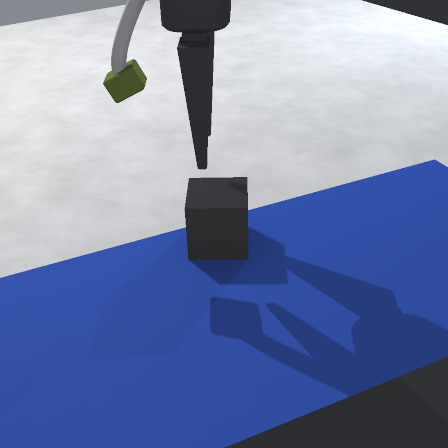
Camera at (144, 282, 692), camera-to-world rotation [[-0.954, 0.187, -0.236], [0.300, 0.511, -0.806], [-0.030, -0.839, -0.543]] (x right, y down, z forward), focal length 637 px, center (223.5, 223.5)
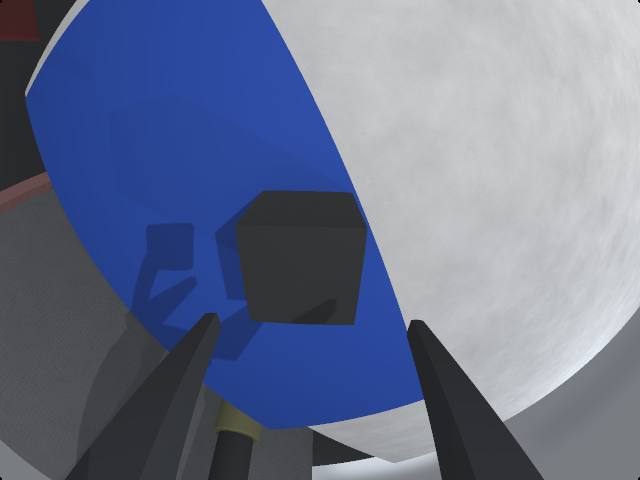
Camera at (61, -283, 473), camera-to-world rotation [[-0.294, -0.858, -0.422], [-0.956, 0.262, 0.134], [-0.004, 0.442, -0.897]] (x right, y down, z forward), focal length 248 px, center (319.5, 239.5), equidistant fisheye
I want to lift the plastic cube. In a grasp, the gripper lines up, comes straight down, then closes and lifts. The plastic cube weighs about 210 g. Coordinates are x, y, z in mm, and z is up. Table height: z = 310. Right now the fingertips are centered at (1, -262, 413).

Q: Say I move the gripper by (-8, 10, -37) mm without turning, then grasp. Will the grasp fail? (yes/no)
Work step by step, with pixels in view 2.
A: Open fingertips: (235, 283) and (371, 289)
Their height above the table: 66 mm
Way in: clear.
Between the pads: nothing. They close 5 mm short of it.
Answer: yes
